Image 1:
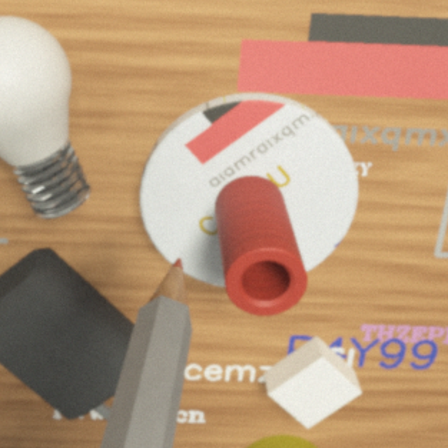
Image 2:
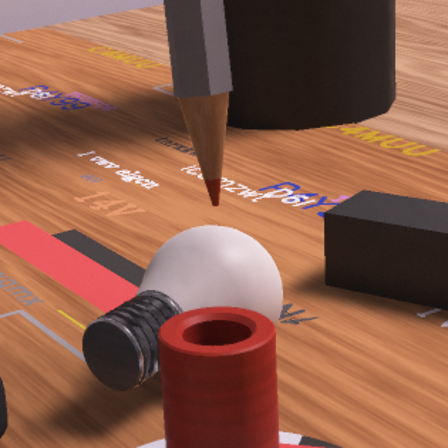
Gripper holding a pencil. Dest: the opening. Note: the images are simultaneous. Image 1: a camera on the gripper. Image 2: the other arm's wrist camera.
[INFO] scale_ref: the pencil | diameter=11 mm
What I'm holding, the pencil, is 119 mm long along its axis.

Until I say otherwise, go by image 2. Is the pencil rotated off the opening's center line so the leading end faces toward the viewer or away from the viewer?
Toward
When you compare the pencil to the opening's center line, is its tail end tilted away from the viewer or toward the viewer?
Away
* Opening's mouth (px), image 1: (266, 283)
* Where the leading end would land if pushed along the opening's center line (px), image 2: (219, 270)
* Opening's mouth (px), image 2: (216, 328)
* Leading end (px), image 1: (179, 259)
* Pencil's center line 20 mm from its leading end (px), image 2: (203, 97)
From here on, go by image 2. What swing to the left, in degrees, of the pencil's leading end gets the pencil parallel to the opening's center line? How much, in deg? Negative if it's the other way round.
3
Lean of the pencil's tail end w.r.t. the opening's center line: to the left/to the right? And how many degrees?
3° left
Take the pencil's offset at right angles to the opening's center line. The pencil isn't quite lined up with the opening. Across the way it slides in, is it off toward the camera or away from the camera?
away
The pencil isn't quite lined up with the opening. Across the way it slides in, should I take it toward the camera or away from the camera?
toward
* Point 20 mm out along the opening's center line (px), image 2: (210, 217)
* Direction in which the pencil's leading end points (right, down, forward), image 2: [0.13, 0.97, 0.22]
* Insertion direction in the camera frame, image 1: [0.00, -0.39, 0.92]
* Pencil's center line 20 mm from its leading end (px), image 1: (166, 316)
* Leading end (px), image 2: (215, 205)
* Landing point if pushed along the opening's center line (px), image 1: (177, 227)
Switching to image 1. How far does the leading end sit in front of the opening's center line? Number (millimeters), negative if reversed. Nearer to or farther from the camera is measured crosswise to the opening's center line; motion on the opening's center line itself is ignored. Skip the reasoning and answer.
18.8
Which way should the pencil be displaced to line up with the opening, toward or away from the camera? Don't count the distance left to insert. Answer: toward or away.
away
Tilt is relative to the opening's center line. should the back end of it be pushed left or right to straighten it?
right
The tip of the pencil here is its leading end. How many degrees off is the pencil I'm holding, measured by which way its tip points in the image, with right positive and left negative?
8°
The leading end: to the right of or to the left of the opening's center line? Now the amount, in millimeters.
18.8 mm left
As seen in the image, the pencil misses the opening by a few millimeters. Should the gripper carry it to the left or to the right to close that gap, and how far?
To the right, 18.8 mm
